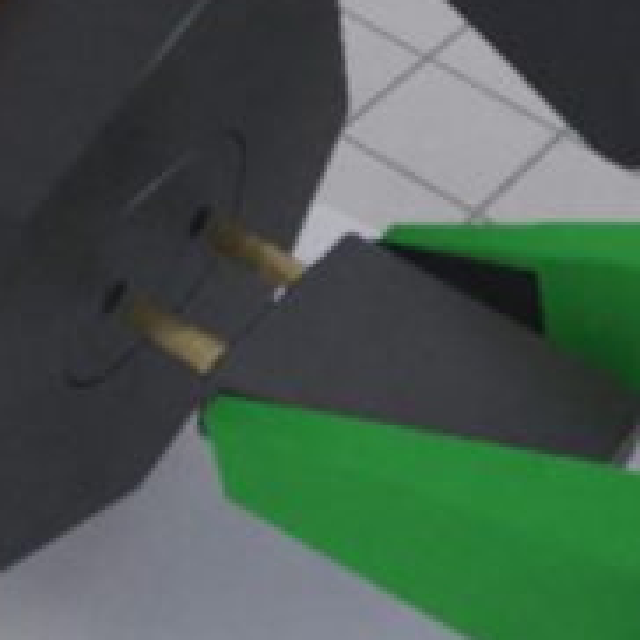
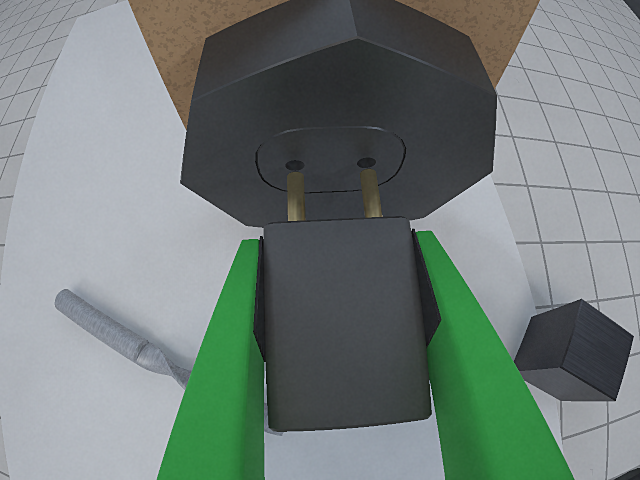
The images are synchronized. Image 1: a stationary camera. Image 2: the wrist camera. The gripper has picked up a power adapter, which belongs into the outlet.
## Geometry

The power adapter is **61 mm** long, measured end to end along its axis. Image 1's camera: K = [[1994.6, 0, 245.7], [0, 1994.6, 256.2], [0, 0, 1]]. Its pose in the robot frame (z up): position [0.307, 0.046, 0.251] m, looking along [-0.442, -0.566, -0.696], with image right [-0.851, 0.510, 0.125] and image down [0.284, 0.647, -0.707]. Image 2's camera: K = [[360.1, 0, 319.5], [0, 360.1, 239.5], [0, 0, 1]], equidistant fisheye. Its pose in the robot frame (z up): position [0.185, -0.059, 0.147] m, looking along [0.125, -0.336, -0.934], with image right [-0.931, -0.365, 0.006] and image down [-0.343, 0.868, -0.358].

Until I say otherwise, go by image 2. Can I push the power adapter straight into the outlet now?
Yes. It's lined up and straight, so slide it straight in.
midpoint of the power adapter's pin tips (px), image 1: (174, 269)
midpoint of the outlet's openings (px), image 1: (157, 259)
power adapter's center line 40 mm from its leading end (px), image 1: (433, 421)
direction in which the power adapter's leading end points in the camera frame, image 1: [-0.82, -0.47, 0.33]
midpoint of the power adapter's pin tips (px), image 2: (331, 173)
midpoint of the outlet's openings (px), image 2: (330, 164)
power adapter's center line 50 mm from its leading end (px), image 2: (346, 373)
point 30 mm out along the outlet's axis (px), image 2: (339, 273)
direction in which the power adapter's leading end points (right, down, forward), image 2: [-0.06, -0.93, 0.36]
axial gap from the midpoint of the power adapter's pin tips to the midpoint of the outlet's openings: 2.8 mm
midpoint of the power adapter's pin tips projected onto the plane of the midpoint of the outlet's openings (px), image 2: (331, 164)
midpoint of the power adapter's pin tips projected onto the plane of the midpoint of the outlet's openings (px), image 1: (157, 259)
